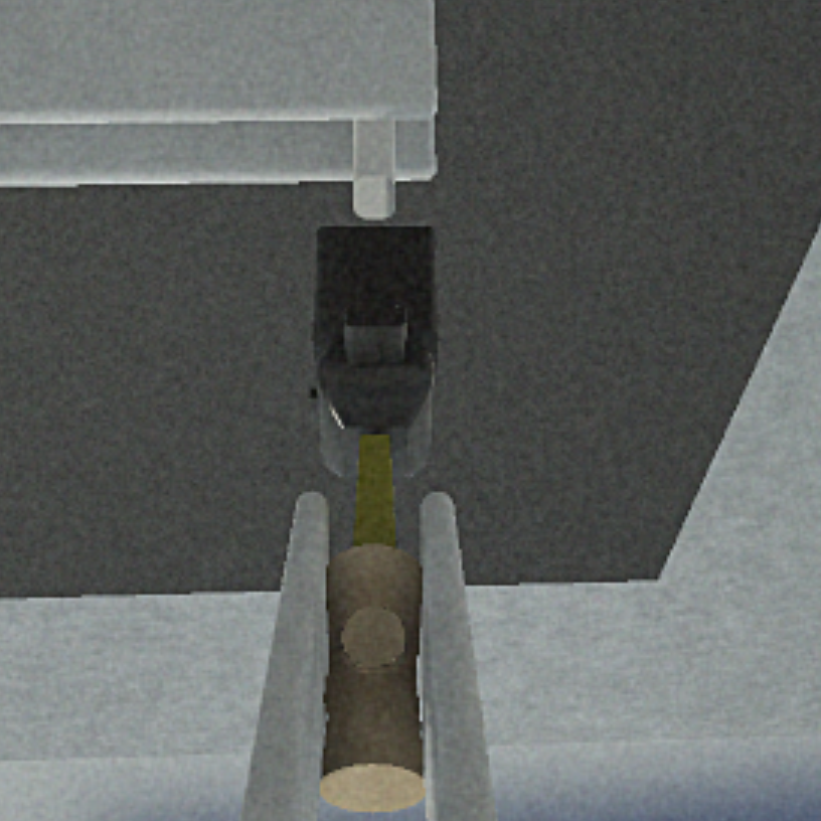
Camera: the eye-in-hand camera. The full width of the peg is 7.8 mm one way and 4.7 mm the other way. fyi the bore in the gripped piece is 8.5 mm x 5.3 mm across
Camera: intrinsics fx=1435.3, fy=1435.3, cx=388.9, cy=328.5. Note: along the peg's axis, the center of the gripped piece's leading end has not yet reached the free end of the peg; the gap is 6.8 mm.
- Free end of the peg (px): (374, 198)
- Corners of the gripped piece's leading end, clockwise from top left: (315, 224), (437, 224), (432, 306), (321, 305)
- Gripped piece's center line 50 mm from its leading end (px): (373, 720)
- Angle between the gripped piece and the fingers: 45.7°
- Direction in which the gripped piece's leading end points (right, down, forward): [0.00, -0.85, 0.53]
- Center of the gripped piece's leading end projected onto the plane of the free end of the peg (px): (376, 216)
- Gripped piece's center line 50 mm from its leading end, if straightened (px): (372, 720)
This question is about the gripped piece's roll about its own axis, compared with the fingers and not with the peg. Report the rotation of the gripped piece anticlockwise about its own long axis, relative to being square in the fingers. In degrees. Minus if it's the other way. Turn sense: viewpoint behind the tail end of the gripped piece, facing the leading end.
0.0
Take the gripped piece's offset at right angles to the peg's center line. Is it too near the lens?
No
